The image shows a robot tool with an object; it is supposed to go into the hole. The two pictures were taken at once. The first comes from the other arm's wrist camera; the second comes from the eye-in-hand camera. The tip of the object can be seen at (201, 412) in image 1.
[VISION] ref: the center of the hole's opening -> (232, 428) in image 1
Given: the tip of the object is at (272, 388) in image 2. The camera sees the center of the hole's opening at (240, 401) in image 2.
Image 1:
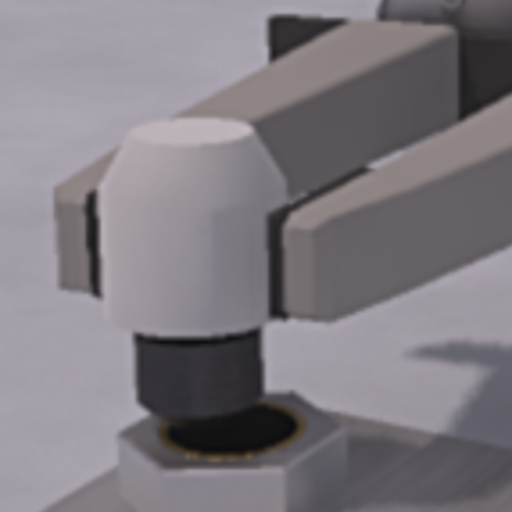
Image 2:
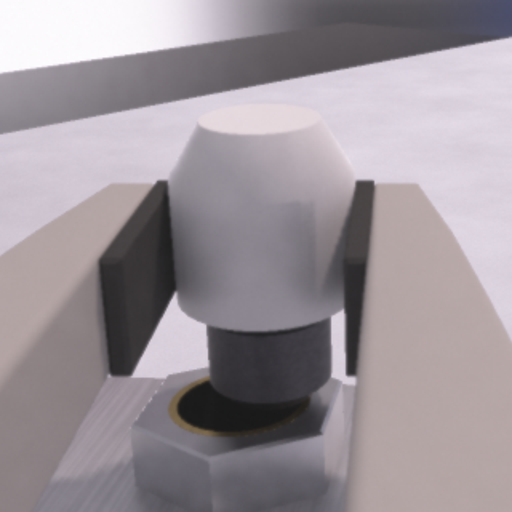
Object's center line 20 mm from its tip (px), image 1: (196, 262)
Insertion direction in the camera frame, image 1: [-0.03, 0.96, 0.29]
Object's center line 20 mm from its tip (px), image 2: (265, 247)
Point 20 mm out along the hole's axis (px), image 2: (230, 259)
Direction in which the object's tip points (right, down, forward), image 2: [0.00, 0.95, 0.31]
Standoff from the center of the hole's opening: 2 mm
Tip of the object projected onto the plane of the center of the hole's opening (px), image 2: (272, 399)
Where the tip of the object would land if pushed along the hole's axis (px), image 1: (201, 424)
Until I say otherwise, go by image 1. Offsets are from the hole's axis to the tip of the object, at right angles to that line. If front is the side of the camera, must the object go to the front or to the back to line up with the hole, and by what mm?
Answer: To the front, 2 mm.
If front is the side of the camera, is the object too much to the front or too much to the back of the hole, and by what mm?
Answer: Too much to the back, 2 mm.
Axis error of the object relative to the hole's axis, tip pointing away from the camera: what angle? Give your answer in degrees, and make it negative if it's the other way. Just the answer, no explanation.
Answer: -3
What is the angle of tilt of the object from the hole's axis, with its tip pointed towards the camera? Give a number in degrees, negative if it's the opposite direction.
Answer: 3
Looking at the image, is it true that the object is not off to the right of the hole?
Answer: Yes
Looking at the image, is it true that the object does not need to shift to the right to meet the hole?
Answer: No
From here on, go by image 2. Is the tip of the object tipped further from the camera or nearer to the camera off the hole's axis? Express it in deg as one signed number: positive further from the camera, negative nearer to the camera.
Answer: 3
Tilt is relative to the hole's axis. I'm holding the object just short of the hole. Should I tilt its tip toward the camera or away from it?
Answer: Toward the camera.
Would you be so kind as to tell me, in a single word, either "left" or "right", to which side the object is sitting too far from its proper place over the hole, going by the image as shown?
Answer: right
